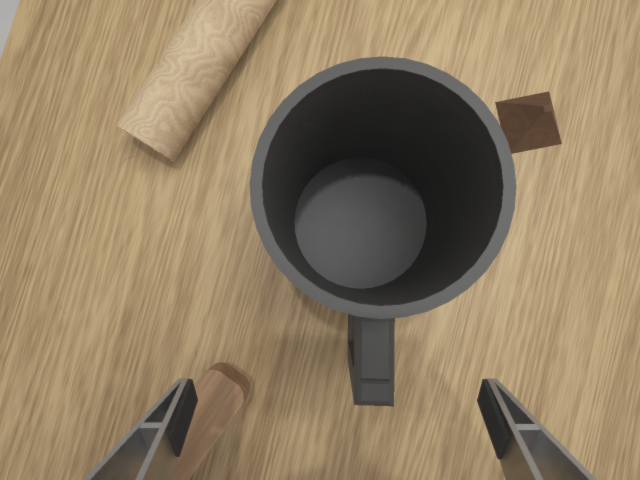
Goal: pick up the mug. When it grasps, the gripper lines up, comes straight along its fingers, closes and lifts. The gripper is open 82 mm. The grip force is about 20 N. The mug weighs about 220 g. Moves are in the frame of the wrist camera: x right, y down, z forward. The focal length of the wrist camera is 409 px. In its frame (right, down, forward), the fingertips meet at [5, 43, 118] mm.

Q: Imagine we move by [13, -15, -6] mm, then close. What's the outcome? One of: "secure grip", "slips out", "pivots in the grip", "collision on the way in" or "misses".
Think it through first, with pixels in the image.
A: Open fingertips: [234, 342] and [534, 341]
Their height above the table: 95 mm
Way in: clear.
Between the pads: nothing. They close 6 mm short of it.
Answer: misses

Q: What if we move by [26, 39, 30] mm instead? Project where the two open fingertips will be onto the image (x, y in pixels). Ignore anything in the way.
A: [292, 464] and [519, 466]

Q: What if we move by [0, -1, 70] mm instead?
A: [241, 331] and [419, 330]

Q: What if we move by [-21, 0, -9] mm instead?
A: [107, 401] and [413, 402]
